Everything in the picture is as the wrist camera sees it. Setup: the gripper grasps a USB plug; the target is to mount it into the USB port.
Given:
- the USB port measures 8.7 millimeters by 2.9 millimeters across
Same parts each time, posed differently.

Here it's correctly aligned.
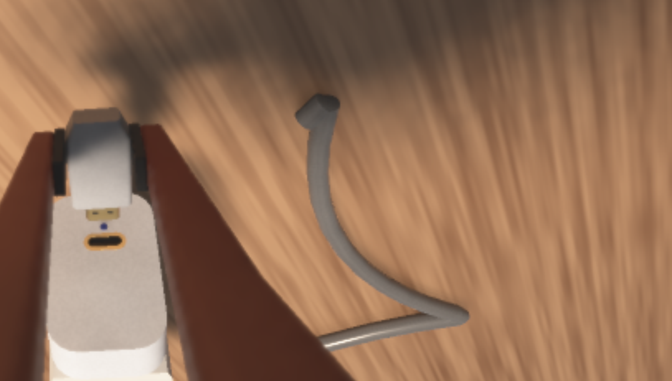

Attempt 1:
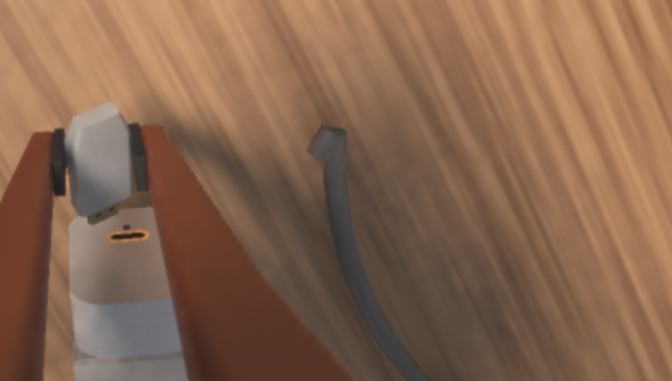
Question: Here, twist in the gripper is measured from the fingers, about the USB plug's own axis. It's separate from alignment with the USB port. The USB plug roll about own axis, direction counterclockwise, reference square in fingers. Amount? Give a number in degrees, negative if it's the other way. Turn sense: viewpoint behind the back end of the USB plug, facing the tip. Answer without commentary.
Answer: 25
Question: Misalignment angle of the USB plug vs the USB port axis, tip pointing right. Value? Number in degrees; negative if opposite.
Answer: -1
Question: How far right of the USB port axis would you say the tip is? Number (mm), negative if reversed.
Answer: -6
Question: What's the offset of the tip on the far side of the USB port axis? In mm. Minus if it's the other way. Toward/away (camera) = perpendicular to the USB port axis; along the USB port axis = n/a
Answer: -6
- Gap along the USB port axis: 9 mm

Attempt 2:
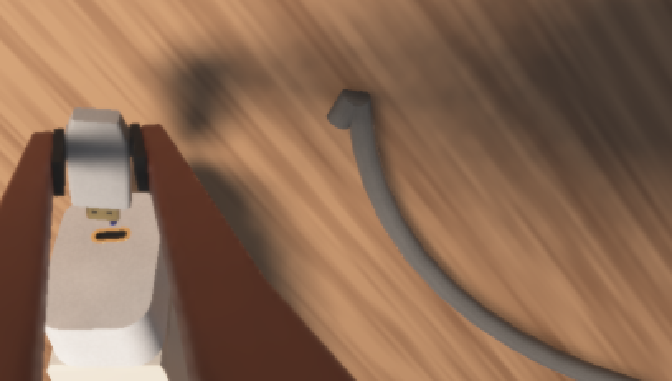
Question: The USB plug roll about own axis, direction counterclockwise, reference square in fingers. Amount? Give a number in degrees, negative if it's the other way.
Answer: -10
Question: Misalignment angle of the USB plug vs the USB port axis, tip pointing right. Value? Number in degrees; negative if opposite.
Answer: -10
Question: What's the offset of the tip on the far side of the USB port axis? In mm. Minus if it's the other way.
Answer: -5
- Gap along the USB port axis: 11 mm

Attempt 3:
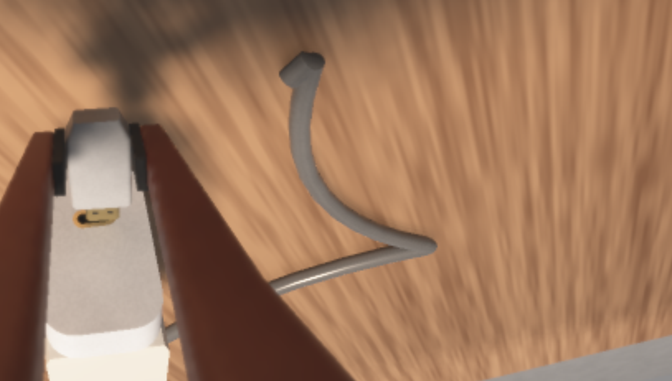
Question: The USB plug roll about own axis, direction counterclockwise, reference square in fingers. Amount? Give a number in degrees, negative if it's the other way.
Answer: 0
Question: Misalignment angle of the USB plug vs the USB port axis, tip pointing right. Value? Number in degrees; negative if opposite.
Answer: 1
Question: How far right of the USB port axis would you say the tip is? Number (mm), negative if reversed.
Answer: 2
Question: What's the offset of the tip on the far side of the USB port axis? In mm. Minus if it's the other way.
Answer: -1
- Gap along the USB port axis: 2 mm

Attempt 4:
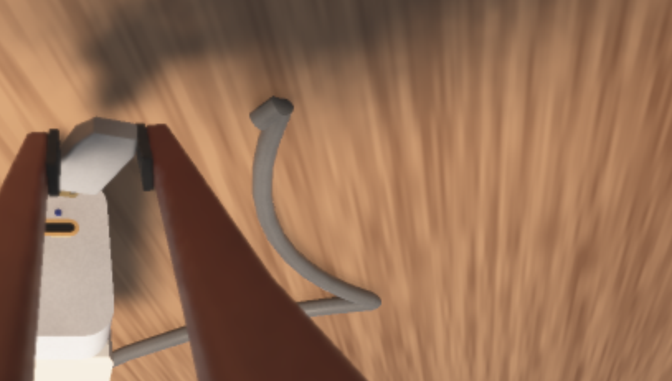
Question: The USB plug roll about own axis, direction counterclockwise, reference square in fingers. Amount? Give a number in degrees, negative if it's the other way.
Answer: -3
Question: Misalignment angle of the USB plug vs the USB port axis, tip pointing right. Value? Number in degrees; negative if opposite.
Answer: -17
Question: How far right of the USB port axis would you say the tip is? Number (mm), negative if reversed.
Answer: 0
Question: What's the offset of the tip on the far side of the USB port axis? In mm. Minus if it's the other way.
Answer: 3
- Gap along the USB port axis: 13 mm

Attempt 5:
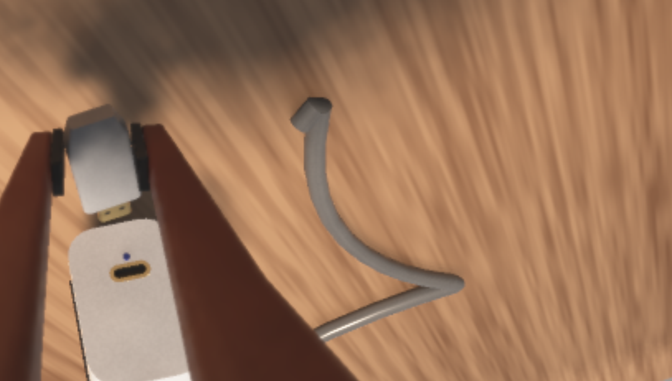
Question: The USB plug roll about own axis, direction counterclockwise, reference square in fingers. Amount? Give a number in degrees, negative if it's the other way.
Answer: 13
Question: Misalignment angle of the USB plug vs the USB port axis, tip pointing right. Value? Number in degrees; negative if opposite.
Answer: 4
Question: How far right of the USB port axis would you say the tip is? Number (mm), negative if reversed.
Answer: -2
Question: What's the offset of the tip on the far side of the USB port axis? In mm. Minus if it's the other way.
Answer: 4
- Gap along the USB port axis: 20 mm

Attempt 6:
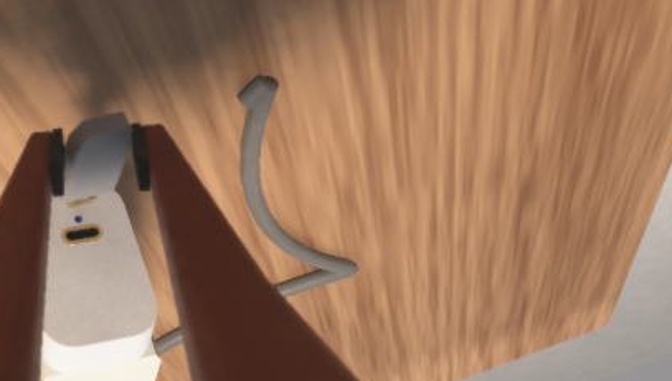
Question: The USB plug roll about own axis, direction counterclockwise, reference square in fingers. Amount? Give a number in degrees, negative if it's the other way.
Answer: 18
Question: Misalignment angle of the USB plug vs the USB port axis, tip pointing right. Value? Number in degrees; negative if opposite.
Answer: -6
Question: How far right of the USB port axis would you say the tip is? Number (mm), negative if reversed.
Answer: -1
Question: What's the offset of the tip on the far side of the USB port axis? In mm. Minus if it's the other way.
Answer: 3
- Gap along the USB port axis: 9 mm

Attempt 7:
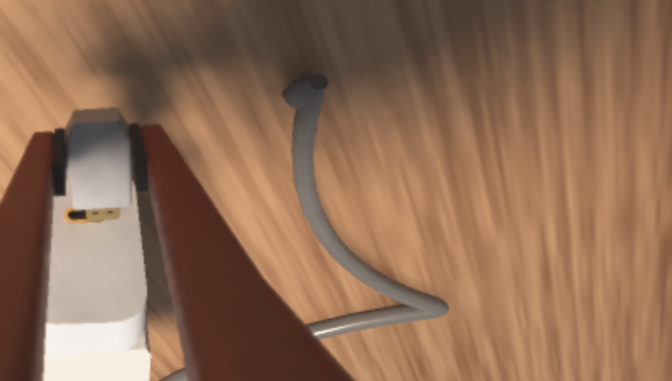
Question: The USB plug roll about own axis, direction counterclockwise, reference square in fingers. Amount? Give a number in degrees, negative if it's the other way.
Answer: 0
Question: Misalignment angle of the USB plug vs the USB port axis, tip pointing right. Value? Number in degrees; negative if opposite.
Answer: 2
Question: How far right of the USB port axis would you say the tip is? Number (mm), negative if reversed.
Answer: 4
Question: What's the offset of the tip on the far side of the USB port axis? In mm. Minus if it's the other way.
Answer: -1
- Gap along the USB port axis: 1 mm
